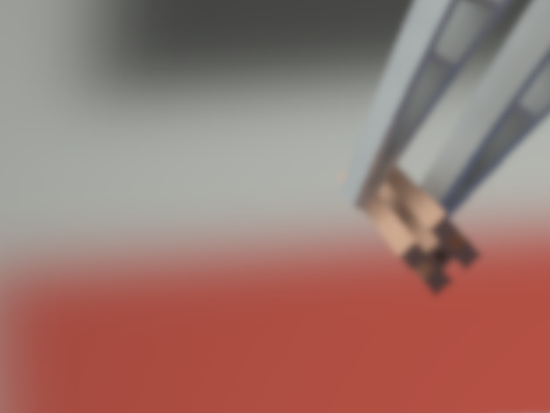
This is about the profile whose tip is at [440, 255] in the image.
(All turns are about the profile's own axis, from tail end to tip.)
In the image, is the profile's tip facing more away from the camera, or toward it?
toward
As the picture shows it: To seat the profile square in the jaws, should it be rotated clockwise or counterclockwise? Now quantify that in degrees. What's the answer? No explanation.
counterclockwise, 18 deg
